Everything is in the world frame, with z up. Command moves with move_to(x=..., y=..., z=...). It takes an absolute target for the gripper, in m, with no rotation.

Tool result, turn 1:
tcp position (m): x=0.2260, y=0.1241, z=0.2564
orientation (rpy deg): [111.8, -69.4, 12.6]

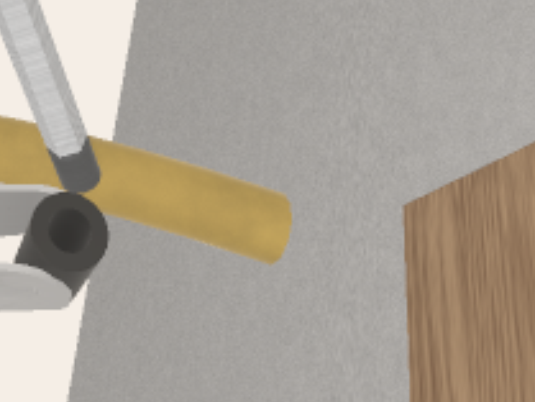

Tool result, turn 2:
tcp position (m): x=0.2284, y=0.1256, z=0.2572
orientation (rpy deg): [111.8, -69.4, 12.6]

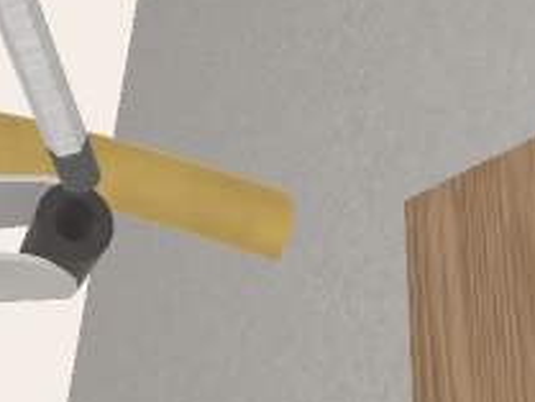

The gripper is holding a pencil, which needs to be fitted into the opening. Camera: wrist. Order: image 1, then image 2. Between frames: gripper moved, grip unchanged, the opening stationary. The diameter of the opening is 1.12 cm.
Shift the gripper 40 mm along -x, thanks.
move_to(x=0.1884, y=0.1256, z=0.2572)
